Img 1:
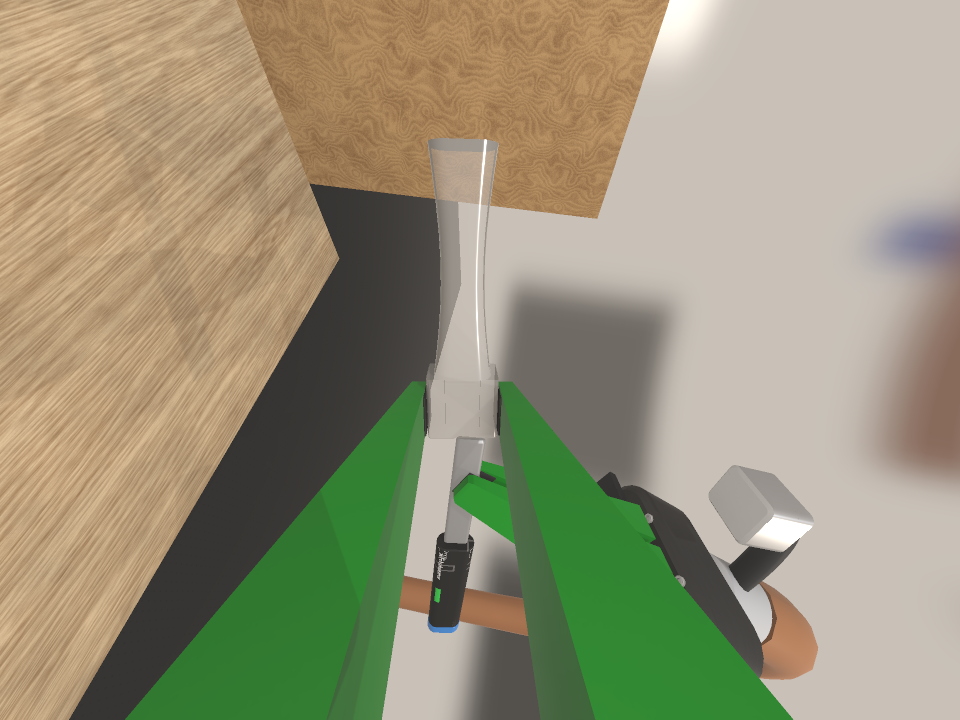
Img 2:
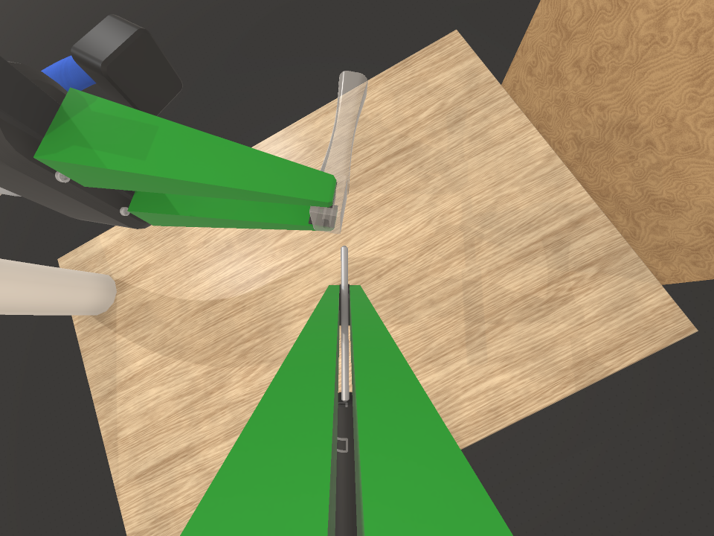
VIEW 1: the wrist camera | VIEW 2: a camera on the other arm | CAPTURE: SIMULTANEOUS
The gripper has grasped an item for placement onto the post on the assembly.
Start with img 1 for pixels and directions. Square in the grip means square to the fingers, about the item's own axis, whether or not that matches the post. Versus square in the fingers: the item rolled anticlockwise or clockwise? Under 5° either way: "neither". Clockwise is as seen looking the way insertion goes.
neither
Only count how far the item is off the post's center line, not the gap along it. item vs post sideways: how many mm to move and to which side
4 mm, right
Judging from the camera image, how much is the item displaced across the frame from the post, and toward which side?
4 mm toward the left
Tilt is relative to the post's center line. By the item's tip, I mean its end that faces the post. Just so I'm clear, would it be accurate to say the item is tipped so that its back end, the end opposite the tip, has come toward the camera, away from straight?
No
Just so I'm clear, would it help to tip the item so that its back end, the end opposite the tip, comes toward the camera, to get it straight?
Yes
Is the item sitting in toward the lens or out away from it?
in
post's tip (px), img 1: [471, 438]
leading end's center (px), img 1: [462, 427]
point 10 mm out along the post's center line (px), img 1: [474, 419]
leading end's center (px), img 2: [325, 224]
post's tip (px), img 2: [344, 248]
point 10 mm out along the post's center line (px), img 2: [344, 228]
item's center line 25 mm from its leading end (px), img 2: [334, 180]
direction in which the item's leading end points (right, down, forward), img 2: [-0.15, 0.96, -0.24]
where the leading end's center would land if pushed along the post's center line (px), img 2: [325, 250]
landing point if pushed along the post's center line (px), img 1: [458, 454]
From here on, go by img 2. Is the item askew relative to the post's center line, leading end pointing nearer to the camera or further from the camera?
nearer
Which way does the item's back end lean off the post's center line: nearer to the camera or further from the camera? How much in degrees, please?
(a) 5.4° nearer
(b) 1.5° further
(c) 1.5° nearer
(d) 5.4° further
d
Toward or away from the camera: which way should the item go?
Toward the camera
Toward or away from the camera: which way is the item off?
Away from the camera
